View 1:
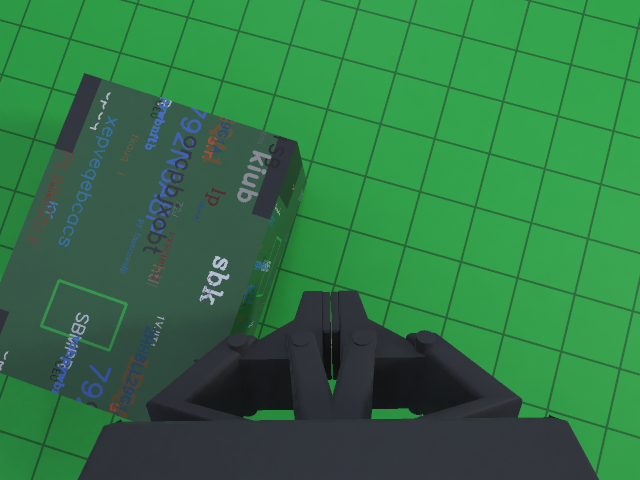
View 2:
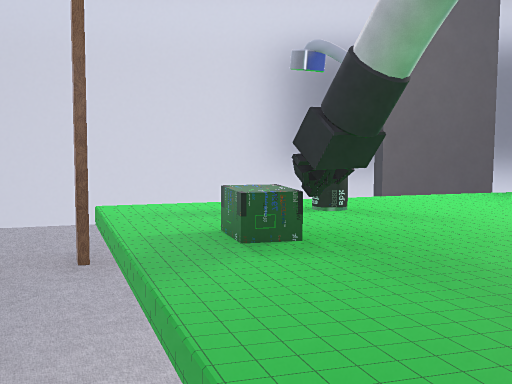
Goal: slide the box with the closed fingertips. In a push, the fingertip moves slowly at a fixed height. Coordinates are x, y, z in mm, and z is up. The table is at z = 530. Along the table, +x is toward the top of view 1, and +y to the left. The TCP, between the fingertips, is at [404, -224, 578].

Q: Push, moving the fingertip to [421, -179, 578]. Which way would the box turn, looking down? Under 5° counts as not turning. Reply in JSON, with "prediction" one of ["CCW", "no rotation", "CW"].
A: {"prediction": "no rotation"}

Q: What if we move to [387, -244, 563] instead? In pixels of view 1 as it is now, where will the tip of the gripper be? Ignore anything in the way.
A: [394, 365]

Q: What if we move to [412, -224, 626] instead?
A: [331, 287]

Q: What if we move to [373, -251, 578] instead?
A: [427, 424]

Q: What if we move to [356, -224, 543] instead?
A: [331, 443]
